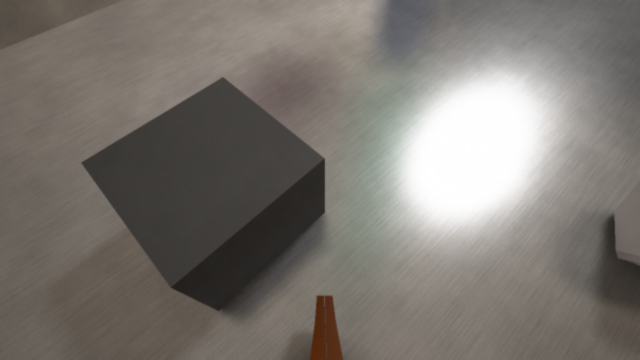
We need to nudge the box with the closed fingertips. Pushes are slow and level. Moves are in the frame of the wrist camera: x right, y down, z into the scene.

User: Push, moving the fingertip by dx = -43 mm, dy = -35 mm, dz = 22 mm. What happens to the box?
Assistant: It slides along with almost no turn.
